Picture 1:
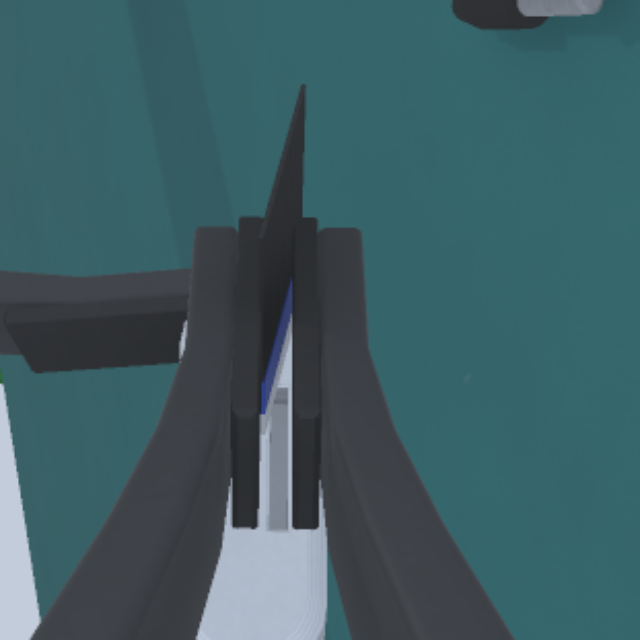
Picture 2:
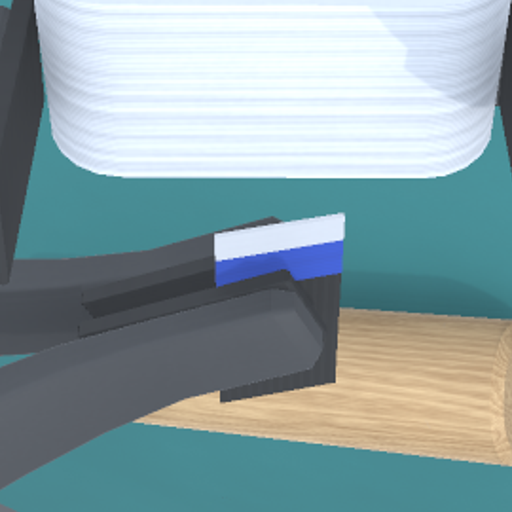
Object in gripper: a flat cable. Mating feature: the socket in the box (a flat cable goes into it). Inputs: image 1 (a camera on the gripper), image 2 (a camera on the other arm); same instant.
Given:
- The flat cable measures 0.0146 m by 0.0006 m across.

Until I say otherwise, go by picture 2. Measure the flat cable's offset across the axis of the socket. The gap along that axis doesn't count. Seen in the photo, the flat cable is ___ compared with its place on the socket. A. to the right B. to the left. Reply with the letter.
A
